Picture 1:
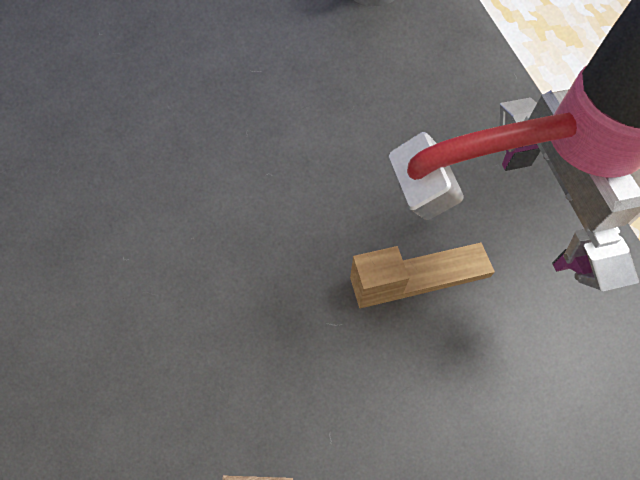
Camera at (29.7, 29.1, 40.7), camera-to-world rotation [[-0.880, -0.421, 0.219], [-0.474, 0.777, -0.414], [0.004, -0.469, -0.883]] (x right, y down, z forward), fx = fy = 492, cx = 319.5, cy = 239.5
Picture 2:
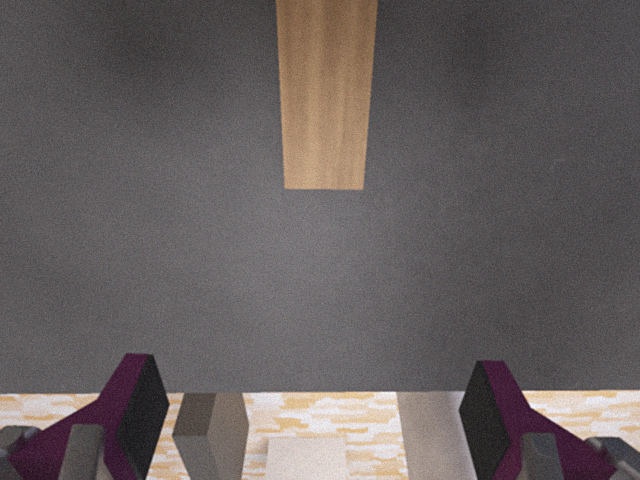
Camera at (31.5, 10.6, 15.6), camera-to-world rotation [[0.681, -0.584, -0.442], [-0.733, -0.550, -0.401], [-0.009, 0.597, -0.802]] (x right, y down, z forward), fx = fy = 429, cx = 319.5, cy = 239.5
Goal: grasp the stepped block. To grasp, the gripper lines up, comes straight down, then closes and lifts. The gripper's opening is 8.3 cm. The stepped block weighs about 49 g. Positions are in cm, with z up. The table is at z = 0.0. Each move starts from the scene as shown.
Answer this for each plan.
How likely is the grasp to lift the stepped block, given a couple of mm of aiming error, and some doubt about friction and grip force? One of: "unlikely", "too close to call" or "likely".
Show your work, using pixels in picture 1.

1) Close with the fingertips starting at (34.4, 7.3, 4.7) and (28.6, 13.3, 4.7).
Open fingertips: (390, 215) and (427, 304)
Their height above the table: 4.7 cm
Way in: clear.
Between the pads: nothing. They close 0.3 cm short of it.
Answer: unlikely

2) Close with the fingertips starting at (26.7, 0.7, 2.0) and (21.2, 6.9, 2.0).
Open fingertips: (492, 210) and (531, 293)
Their height above the table: 2.0 cm
Way in: clear.
Between the pads: nothing. They close 9.2 cm to the side of it.
Answer: unlikely

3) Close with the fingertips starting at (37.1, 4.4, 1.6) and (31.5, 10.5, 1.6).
Open fingertips: (373, 197) and (400, 276)
Their height above the table: 1.6 cm
Way in: a finger hits the stepped block at (393, 265).
Answer: unlikely

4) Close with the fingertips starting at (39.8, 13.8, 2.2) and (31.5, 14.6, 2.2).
Open fingertips: (299, 262) and (381, 313)
Their height above the table: 2.2 cm
Way in: clear.
The fingers overlap it by 2.3 cm from their tips.
They only catch its edge, so the first finger pushes it aside.
Answer: unlikely
